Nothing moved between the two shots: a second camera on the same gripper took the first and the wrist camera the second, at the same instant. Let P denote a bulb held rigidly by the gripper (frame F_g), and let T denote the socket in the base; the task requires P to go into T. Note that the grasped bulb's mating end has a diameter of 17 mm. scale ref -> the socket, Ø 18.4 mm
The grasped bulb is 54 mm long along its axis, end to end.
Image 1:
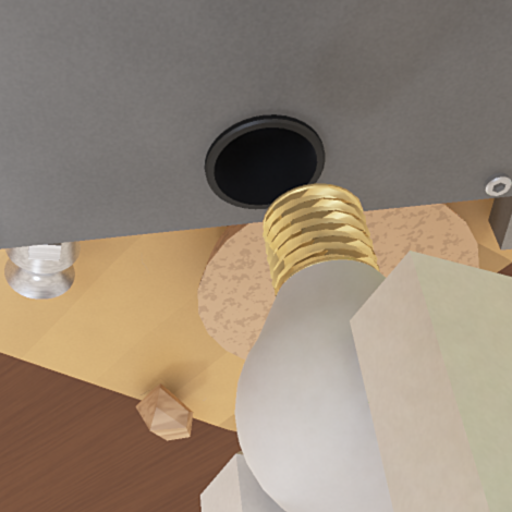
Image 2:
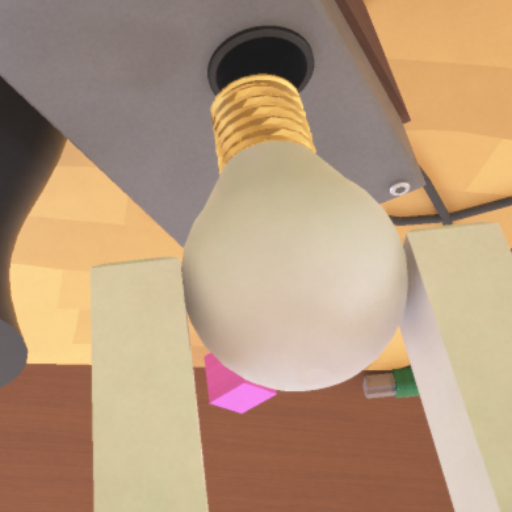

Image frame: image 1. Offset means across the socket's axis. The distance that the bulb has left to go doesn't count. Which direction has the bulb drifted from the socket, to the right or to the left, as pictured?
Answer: It has drifted to the right.
